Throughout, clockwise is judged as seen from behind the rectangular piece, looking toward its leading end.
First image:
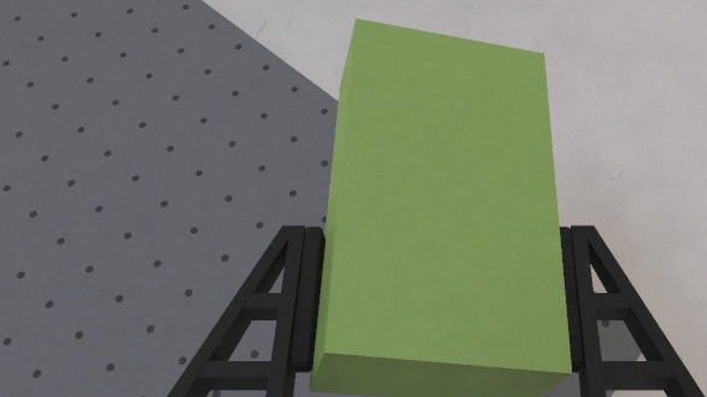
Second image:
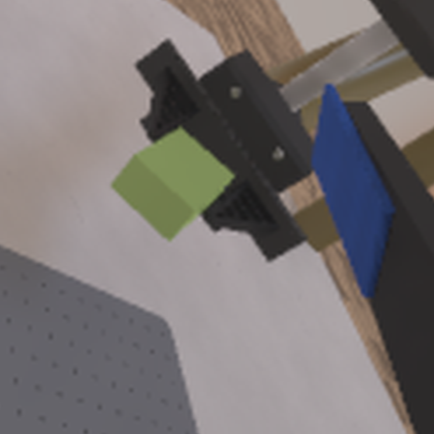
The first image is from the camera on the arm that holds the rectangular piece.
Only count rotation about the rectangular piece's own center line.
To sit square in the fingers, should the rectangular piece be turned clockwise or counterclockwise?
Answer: counterclockwise

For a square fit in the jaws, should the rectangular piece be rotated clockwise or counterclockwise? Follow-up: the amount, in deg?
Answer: counterclockwise, 15 deg
